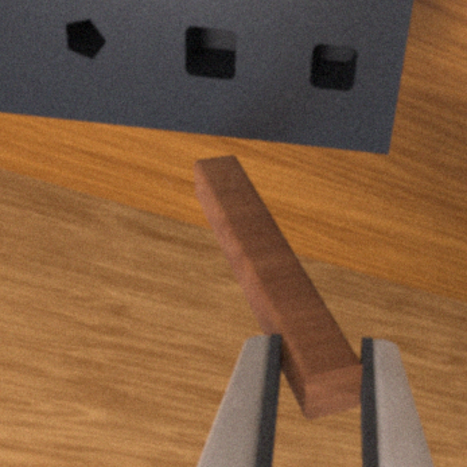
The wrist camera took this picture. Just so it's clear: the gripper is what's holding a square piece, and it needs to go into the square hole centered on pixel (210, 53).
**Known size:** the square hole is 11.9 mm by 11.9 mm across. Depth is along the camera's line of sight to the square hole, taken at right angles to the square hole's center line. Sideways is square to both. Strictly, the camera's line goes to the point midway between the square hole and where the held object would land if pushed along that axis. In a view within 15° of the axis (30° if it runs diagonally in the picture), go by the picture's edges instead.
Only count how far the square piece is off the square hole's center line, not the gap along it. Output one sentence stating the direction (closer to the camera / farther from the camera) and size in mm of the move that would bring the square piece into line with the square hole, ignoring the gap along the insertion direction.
Move it 28 mm closer to the camera.

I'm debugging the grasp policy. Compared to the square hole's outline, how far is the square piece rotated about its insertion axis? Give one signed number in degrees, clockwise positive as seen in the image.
-4°

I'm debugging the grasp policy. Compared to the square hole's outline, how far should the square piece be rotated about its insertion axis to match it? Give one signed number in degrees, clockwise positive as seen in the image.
4°

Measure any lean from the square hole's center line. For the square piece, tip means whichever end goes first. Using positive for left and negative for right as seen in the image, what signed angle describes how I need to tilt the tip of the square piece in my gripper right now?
-21°

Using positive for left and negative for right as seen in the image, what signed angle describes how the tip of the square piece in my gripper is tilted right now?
21°

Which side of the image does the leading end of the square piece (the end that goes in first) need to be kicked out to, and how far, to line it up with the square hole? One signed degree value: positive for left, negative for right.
-21°

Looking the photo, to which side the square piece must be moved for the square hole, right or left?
Left
